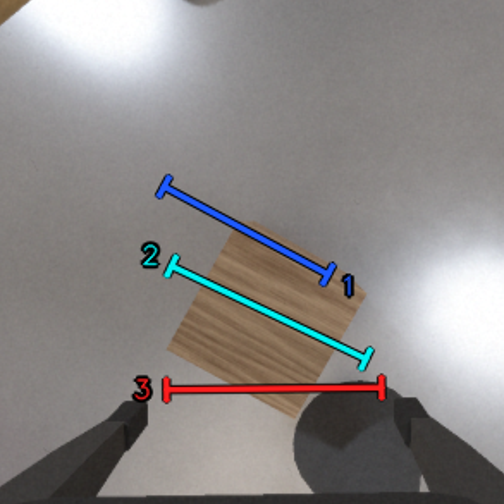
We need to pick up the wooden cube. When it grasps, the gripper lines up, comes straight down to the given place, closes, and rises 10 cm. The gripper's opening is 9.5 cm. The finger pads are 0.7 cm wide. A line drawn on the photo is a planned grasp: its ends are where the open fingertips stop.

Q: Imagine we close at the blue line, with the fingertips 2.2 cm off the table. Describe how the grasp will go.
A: A finger hits the wooden cube on the way in.
